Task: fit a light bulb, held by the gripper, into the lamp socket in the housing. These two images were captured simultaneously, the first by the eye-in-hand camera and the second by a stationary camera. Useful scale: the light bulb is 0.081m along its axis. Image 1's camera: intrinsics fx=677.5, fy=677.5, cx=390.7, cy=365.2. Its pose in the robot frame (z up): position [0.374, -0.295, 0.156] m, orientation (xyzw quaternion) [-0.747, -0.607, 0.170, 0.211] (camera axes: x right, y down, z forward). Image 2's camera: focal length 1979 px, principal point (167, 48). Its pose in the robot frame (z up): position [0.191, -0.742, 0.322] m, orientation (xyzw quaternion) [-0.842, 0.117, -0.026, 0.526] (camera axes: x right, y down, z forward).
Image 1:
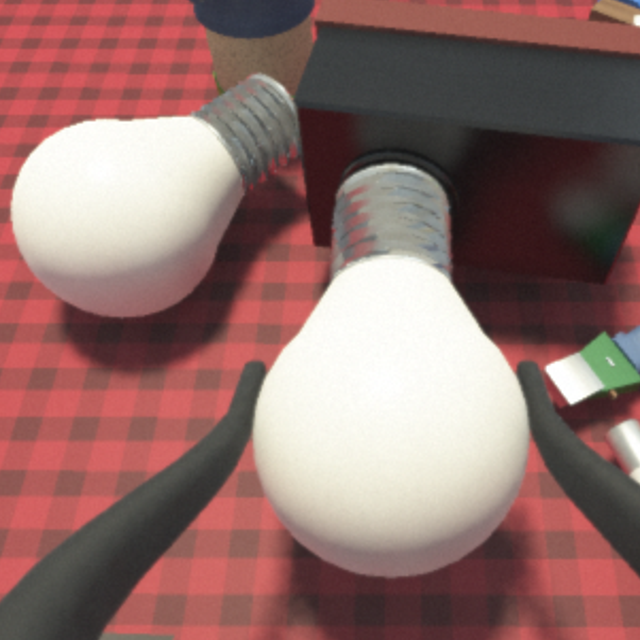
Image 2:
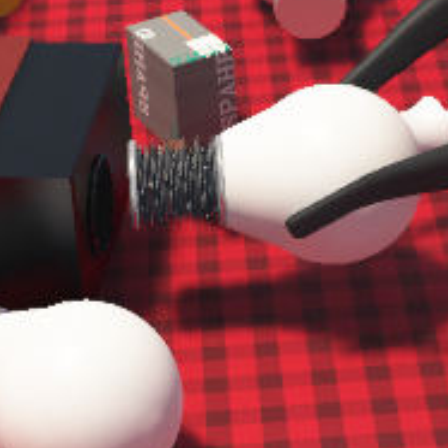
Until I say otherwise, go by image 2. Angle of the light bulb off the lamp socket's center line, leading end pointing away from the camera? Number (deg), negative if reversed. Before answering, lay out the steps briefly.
If it were straight, the light bulb would be seen about 79° from end-on
It's seen about 88° from end-on
Its back end leans 88 - 79 = 9° away from the camera, so its leading end points towards the camera
So: -9
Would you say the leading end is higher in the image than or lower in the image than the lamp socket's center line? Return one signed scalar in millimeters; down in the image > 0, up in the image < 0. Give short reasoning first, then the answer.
Leading end at (130, 185), lamp socket at (104, 206)
Gap along the axis ≈ 8.2 mm
Pushed straight in, it lands at (101, 185)
Its miss has a component of 21.9 px up in the image
Scale that way ≈ 3.61 px/mm
Offset = 21.9 / 3.61 = 6.1 mm
So: -6.1
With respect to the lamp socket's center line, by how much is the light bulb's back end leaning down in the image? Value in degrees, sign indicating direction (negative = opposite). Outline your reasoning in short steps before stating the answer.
Leading end at (130, 185)
50 mm back along its center line: (310, 175)
If it were straight, that would be at (310, 186)
The difference has a component of 12.1 px up in the image
At about 3.66 px/mm, that's 12.1 / 3.66 = 3.3 mm
Its back end leans asin(3.3 / 50) = 4° that way, so its leading end points down in the image
So: -4
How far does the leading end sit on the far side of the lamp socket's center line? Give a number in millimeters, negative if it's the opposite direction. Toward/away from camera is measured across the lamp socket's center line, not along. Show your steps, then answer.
Image 2: leading end at (130, 185), lamp socket at (104, 206)
Image 1: leading end at (391, 204), lamp socket at (397, 202)
Let g be the gap along the axis, d the offset away from image 2's camera, and s the offset downward in image 2
s ≈ -6.1 mm
In image 2 it looks 7.2 mm out along the axis: 0.98 g + 0.2 d = 7.2
In image 1 it looks -1.3 mm across the axis (right is positive): 0.92 d - 0.38 s = -1.3
Solving: g = 8.1 mm, d = -3.9 mm
So: -3.9
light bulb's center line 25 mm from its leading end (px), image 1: (391, 295)
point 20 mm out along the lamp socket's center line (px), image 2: (174, 207)
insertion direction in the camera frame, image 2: [-0.99, 0.00, 0.17]
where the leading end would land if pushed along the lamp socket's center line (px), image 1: (397, 179)
